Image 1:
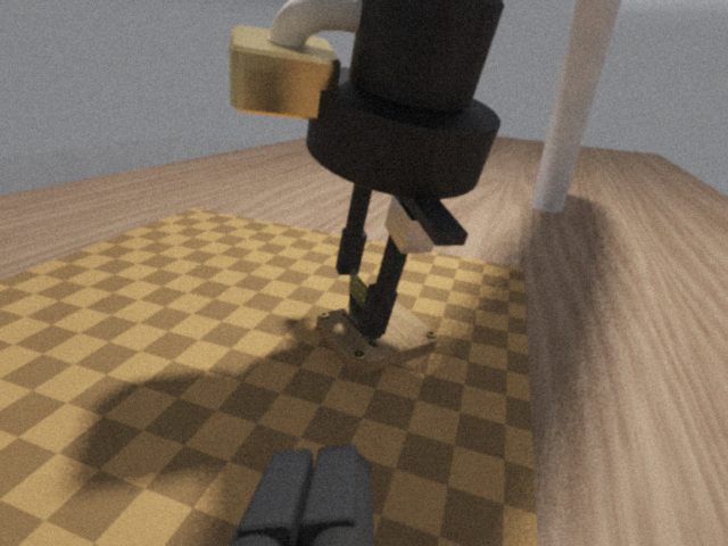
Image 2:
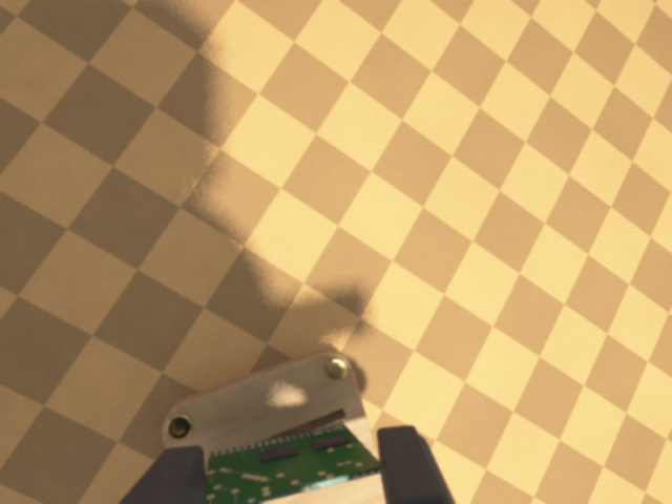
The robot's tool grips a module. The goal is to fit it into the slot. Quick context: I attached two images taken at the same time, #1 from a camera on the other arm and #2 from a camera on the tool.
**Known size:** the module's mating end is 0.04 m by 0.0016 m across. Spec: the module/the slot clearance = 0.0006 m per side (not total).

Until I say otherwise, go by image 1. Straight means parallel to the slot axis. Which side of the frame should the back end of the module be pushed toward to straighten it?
Right
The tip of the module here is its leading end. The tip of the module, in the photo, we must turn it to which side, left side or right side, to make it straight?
left
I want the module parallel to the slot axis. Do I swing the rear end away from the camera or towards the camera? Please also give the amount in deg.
2 deg towards
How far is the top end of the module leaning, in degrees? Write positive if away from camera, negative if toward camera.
+2°
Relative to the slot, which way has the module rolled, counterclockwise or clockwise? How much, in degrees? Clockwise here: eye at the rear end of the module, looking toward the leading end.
11 deg clockwise
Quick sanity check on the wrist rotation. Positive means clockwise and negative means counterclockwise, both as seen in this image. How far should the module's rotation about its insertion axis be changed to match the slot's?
-11°
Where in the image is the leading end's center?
(359, 327)
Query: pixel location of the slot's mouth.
(358, 329)
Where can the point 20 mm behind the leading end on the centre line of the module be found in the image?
(360, 299)
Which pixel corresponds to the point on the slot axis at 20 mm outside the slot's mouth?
(361, 301)
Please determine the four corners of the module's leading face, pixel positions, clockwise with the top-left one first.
(348, 312), (350, 312), (371, 344), (368, 345)
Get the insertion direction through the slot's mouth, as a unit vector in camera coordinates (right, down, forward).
[-0.07, 0.90, 0.43]
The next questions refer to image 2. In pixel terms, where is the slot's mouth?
(279, 438)
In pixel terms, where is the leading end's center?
(279, 440)
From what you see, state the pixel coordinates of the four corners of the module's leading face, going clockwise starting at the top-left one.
(208, 452), (344, 424), (344, 429), (209, 457)
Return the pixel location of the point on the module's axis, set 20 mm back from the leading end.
(290, 467)
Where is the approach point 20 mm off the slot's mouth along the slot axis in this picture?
(287, 467)
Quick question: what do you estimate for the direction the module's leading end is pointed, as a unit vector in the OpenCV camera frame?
[-0.27, 0.07, 0.96]
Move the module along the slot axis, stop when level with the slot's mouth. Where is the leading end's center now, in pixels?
(279, 439)
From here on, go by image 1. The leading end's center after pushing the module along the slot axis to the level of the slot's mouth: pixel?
(359, 329)
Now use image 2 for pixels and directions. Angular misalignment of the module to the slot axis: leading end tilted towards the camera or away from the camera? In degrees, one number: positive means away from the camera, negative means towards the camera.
0
